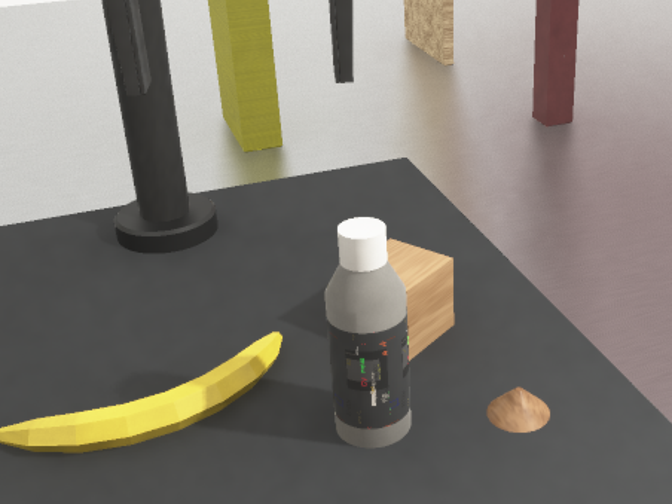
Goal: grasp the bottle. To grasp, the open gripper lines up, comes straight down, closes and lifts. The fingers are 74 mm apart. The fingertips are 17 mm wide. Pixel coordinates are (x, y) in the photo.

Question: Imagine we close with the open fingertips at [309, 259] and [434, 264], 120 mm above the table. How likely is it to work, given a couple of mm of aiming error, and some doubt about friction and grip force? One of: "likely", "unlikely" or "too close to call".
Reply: likely
